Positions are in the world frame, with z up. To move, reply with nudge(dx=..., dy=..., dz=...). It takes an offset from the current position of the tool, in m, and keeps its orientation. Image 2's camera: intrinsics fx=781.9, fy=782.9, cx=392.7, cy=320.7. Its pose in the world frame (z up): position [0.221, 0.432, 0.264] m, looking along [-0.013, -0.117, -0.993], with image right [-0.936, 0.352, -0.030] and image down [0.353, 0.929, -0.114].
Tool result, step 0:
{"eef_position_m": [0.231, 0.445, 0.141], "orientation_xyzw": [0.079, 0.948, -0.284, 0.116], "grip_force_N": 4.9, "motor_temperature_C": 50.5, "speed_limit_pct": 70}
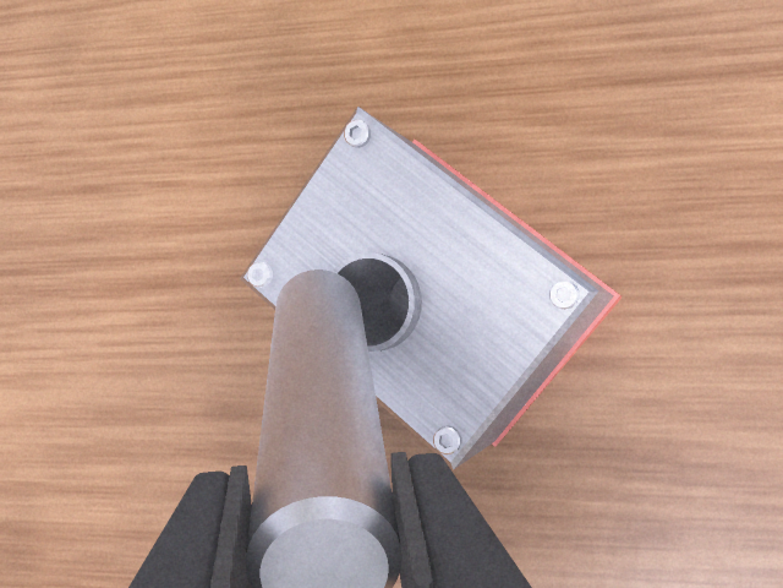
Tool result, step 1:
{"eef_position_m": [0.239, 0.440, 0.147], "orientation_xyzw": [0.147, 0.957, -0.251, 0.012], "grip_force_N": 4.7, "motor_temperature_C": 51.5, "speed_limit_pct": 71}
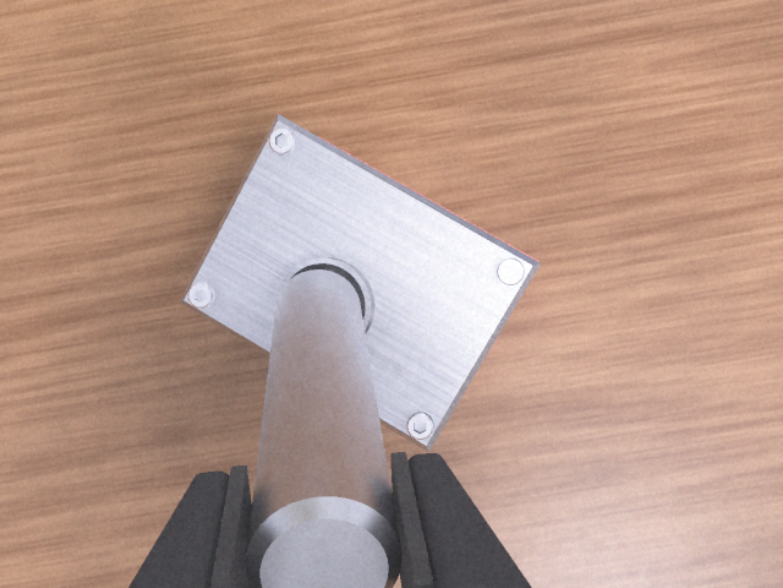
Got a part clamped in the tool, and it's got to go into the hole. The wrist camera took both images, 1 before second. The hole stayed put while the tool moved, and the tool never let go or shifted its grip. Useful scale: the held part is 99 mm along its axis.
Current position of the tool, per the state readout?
[0.239, 0.440, 0.147]
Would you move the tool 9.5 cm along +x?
nudge(dx=0.095, dy=0.000, dz=0.000)
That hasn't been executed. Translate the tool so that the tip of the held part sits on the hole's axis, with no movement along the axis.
nudge(dx=0.000, dy=0.000, dz=0.000)
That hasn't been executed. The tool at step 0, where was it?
[0.231, 0.445, 0.141]
